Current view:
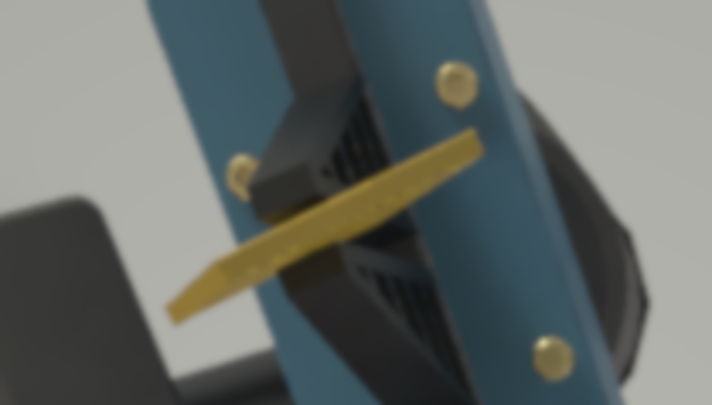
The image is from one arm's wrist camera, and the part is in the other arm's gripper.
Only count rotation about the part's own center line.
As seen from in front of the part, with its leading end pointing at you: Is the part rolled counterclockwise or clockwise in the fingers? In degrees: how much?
8 degrees counterclockwise
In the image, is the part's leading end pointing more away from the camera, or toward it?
toward
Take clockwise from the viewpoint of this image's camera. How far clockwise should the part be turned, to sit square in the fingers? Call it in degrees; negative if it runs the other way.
8
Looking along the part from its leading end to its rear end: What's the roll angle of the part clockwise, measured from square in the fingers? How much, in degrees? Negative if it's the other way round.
-8
